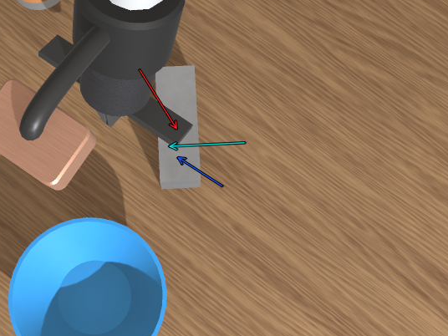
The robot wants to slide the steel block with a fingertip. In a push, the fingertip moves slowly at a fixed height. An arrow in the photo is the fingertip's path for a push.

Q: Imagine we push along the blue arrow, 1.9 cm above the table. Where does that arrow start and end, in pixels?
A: From [222, 186] to [178, 157]

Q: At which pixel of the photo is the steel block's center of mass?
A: [177, 128]

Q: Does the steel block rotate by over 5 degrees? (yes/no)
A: yes
